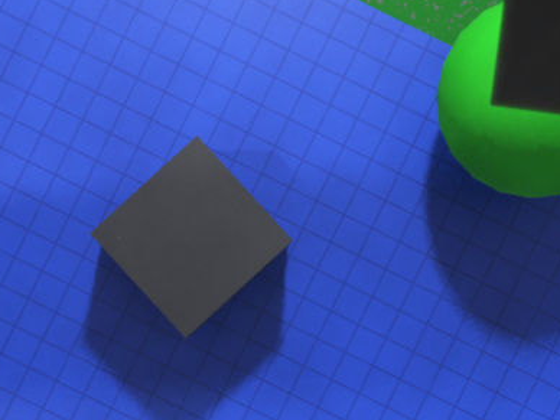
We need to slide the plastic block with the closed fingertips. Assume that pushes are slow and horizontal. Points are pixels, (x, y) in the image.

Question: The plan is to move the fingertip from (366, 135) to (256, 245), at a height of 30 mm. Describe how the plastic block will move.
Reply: It slides, and turns clockwise by about 20° (seen from above).
